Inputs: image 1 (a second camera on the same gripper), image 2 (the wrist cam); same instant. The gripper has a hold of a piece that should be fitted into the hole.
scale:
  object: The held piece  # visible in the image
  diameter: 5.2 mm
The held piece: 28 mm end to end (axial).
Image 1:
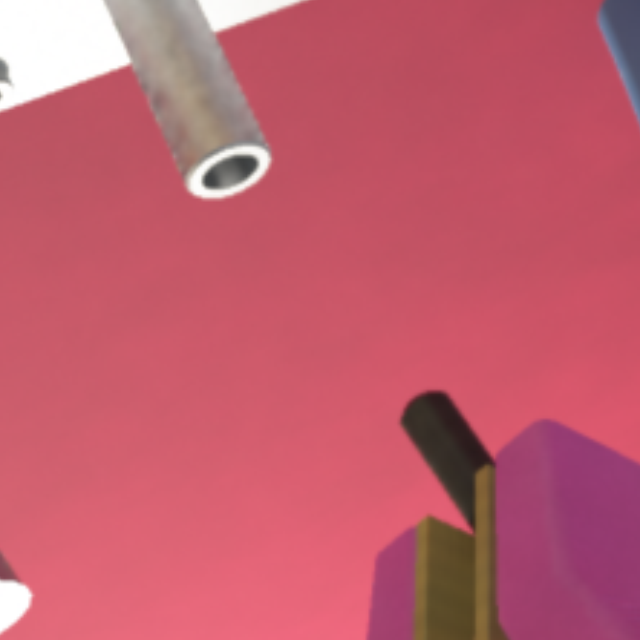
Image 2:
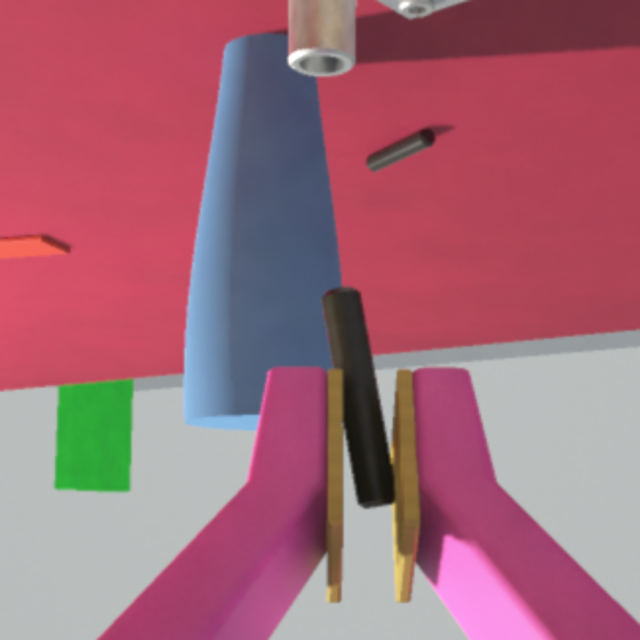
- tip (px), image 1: [420, 403]
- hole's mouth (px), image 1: [230, 172]
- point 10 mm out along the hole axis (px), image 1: [271, 260]
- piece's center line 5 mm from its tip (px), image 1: [448, 445]
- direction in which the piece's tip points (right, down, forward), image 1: [-0.52, -0.75, 0.41]
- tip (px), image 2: [339, 290]
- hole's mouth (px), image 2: [321, 64]
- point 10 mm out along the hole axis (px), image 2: [321, 141]
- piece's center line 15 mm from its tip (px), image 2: [360, 405]
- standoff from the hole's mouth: 27.3 mm
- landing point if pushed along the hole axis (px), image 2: [340, 85]
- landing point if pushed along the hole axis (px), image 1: [302, 160]
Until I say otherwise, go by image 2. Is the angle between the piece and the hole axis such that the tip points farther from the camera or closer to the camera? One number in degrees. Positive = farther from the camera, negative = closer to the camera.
-0.3
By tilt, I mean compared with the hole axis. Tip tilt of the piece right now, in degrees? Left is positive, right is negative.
+10.2°
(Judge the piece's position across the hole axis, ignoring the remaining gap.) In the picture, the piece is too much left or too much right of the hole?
Too much right
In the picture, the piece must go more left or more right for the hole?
More left
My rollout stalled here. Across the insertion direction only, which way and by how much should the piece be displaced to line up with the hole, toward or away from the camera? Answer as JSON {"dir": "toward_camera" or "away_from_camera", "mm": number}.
{"dir": "toward_camera", "mm": 7.1}
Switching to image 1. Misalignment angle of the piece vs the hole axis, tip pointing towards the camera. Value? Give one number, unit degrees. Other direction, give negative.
-6.8
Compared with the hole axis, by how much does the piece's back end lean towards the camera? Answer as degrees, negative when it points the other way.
6.8
